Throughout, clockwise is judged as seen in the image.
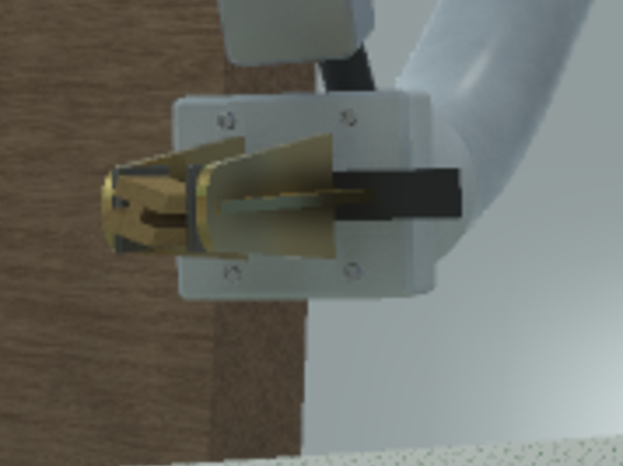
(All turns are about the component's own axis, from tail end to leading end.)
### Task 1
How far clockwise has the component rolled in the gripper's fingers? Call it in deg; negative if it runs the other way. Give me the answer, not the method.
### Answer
21
